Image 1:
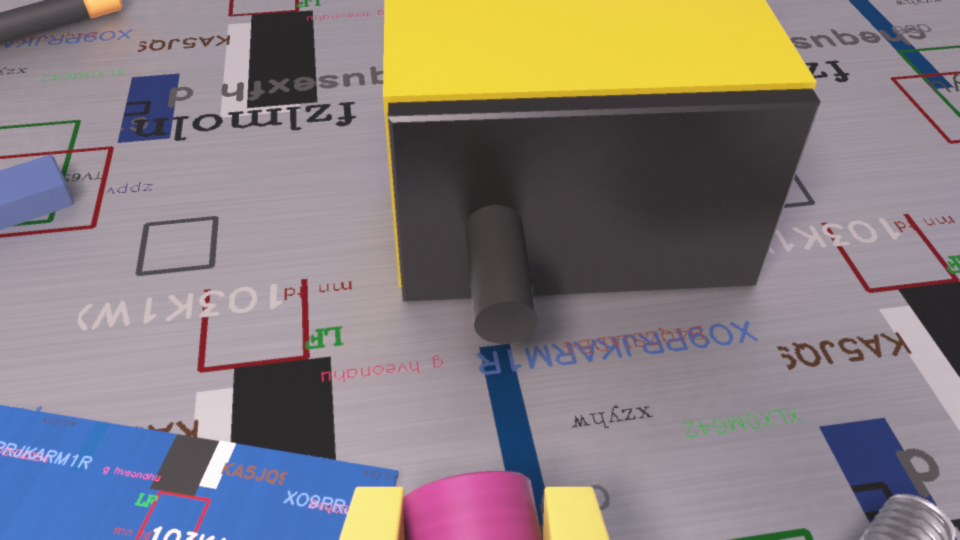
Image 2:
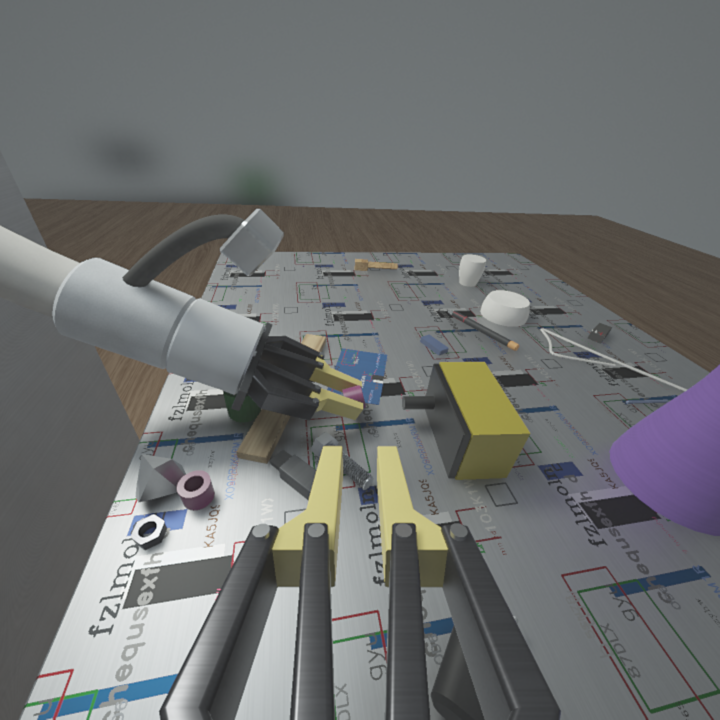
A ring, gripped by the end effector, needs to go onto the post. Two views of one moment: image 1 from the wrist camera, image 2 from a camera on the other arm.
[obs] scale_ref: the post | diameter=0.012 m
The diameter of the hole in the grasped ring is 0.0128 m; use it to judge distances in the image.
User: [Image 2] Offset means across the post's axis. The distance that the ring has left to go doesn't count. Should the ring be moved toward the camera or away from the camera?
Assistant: toward the camera
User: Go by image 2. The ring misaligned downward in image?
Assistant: No
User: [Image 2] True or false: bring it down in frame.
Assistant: True
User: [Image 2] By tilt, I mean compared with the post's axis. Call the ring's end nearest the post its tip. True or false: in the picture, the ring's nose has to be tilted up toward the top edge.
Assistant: False
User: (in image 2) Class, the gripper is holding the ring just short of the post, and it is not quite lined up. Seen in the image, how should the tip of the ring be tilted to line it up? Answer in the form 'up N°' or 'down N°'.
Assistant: down 15°
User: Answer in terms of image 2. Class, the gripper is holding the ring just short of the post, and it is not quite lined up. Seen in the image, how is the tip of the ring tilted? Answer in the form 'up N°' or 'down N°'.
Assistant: up 15°
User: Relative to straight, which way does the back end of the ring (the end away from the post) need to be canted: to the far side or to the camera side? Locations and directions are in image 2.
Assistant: Camera side
